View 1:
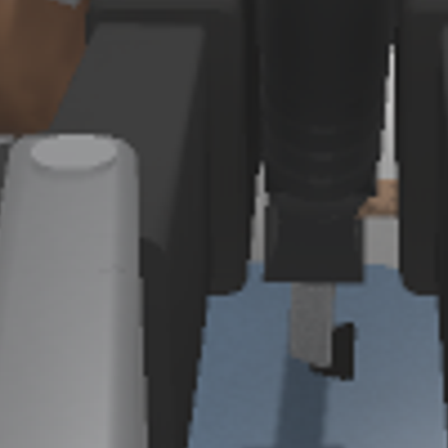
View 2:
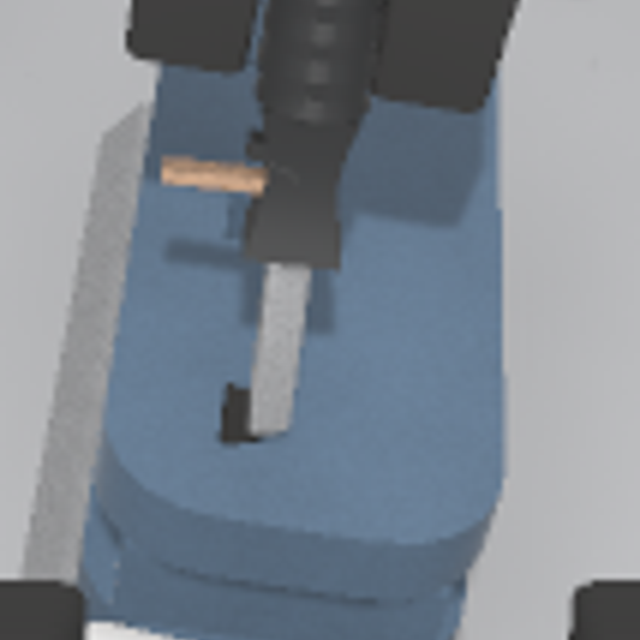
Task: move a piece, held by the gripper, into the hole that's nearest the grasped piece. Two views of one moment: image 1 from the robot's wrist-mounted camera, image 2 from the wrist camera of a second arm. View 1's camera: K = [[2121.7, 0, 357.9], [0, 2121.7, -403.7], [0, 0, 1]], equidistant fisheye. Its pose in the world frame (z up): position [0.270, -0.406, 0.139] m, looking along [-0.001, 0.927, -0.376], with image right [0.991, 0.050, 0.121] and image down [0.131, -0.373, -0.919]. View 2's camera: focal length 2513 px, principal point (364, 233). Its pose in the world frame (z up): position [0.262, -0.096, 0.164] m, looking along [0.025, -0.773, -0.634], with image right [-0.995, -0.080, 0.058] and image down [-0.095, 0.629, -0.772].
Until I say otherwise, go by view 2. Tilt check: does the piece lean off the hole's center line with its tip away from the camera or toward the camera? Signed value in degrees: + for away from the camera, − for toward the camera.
-17
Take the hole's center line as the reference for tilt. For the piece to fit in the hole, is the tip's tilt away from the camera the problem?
No
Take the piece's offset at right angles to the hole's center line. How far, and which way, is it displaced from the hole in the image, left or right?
2.1 mm right
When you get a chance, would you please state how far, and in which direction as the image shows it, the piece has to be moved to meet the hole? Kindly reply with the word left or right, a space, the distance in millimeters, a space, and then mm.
left 2.1 mm
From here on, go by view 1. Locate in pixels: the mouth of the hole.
(332, 351)
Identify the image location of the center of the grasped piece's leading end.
(310, 333)
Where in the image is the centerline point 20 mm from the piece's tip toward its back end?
(316, 213)
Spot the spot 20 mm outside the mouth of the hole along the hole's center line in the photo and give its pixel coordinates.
(329, 181)
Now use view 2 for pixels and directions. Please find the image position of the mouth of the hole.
(244, 416)
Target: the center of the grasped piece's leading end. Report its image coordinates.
(268, 416)
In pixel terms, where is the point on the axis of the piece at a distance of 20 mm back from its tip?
(296, 211)
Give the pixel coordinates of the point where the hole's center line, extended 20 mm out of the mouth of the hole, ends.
(280, 249)
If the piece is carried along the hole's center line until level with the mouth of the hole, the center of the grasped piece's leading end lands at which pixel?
(265, 427)
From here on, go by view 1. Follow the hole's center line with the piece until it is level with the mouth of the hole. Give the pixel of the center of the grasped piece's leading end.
(310, 344)
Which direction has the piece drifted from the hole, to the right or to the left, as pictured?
It has drifted to the left.
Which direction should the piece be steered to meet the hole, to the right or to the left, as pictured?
It should be steered to the right.
